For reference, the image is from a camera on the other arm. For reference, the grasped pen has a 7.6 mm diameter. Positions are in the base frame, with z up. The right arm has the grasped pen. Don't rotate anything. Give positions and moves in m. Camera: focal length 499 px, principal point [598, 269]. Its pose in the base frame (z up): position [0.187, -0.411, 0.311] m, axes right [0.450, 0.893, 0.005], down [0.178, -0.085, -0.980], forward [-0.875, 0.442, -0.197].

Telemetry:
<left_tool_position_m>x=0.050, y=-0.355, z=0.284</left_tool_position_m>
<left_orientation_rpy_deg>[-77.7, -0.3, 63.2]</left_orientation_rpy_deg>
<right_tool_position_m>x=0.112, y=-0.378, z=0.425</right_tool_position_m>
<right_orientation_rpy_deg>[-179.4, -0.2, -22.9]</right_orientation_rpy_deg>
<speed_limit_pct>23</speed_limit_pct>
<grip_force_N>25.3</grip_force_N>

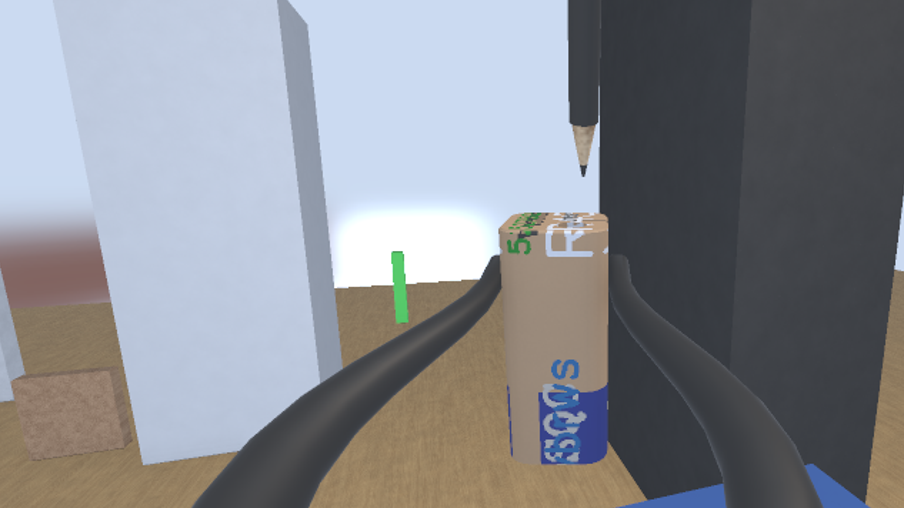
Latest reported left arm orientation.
[-77.7, -0.3, 63.2]

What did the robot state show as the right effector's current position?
x=0.112, y=-0.378, z=0.425
